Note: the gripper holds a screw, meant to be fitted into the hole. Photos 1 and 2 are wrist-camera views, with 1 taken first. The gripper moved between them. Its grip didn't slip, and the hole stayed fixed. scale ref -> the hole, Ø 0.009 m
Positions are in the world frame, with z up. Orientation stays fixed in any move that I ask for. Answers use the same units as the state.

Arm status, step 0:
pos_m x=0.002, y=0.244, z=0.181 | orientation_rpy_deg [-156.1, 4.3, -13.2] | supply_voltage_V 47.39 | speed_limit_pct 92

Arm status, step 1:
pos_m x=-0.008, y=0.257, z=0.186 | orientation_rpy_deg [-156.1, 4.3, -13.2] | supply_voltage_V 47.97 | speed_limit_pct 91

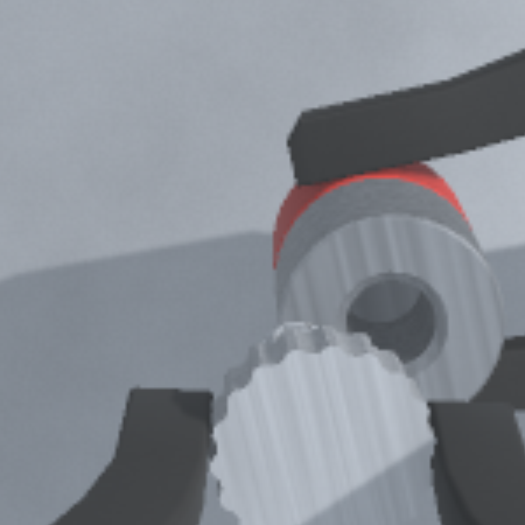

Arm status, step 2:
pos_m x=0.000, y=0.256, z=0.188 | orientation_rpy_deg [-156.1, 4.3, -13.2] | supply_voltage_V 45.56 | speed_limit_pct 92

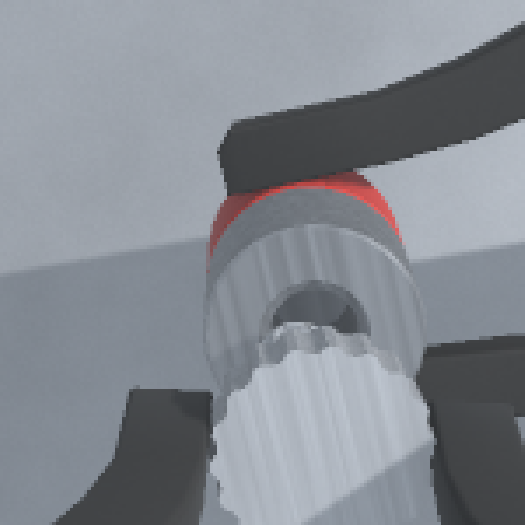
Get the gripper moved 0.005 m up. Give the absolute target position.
x=0.000, y=0.256, z=0.193
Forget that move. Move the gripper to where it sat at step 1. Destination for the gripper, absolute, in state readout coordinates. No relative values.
x=-0.008, y=0.257, z=0.186
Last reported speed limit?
92%
